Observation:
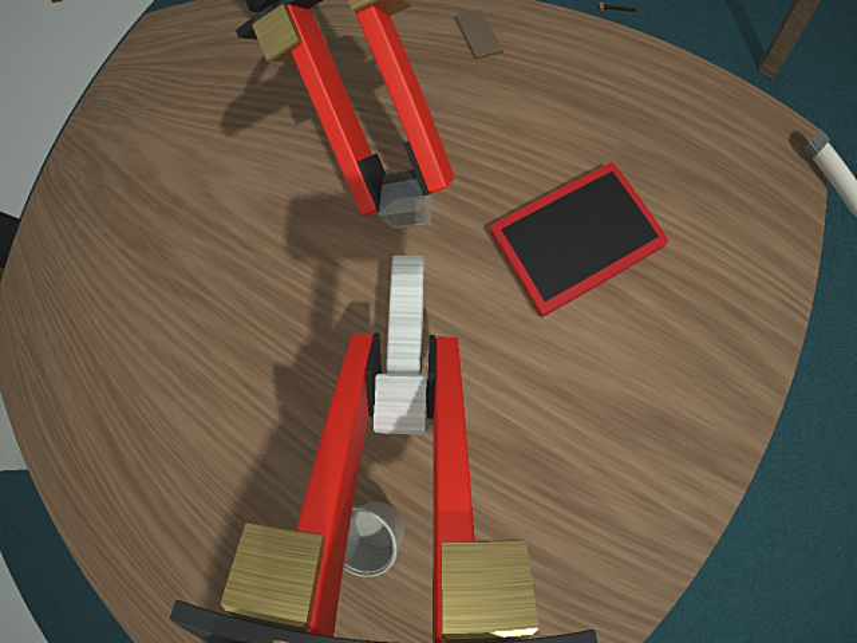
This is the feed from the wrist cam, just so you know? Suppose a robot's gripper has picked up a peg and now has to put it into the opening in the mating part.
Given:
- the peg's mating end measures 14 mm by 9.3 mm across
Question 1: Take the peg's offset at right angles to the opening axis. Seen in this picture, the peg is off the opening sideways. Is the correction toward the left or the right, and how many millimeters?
Toward the left, 2 mm
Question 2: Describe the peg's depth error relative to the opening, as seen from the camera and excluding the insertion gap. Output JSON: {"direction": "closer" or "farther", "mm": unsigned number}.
{"direction": "closer", "mm": 3}
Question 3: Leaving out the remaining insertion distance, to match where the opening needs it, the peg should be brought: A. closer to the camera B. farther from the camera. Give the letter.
B
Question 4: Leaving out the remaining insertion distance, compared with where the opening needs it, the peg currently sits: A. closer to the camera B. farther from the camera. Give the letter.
A
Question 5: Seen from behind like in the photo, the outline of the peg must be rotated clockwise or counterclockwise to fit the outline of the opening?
counterclockwise
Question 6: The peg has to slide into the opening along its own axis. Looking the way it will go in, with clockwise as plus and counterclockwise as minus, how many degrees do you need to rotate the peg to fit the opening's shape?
-14.9°
